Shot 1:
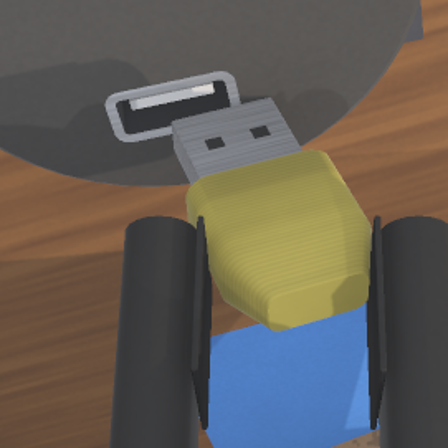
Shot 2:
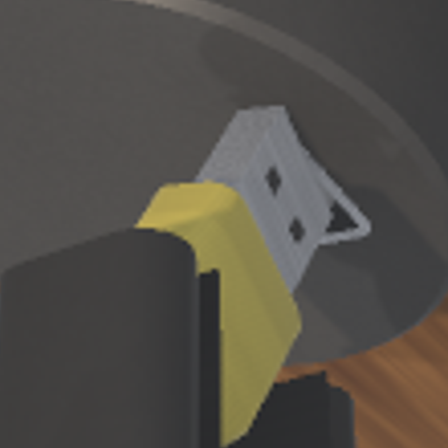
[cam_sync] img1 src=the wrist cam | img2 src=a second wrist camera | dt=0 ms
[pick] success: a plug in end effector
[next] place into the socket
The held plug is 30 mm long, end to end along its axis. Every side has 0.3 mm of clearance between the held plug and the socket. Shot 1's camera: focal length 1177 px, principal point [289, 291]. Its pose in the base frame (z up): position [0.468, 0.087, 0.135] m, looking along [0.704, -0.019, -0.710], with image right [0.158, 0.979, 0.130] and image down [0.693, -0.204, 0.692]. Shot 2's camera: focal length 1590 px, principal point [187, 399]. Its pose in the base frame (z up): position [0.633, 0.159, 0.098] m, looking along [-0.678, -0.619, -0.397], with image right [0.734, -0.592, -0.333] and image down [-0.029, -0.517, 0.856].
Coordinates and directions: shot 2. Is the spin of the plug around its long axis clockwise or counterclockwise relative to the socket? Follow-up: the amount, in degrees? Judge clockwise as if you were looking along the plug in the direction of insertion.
Clockwise, 8°

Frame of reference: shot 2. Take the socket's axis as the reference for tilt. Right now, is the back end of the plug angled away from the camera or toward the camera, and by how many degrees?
Toward the camera, 9 degrees

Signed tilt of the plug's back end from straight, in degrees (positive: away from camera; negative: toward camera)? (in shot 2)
-9°

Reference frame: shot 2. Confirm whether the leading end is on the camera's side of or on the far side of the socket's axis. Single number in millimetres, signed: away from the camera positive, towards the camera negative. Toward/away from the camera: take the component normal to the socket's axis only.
-5

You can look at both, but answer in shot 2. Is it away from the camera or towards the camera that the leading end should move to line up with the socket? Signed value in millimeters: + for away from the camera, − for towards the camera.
5
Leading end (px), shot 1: [222, 123]
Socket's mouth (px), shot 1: [174, 107]
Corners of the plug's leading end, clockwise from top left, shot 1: [170, 119], [270, 95], [271, 126], [173, 150]
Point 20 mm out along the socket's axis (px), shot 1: [189, 232]
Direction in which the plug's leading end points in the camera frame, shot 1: [-0.35, -0.68, 0.64]
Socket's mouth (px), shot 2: [299, 190]
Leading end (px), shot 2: [286, 163]
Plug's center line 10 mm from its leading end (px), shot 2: [242, 241]
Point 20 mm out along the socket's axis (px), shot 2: [239, 383]
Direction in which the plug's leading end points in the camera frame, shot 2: [0.40, -0.72, 0.57]
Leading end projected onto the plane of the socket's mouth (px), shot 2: [291, 150]
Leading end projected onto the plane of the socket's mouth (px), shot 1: [220, 115]
